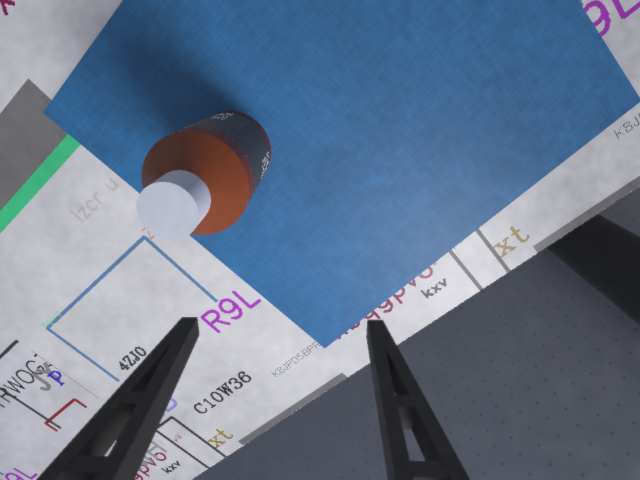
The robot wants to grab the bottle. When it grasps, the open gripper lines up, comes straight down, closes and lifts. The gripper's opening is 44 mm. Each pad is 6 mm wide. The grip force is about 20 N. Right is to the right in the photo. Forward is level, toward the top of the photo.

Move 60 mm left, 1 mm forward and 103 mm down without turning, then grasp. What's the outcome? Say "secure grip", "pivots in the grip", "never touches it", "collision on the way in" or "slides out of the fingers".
secure grip
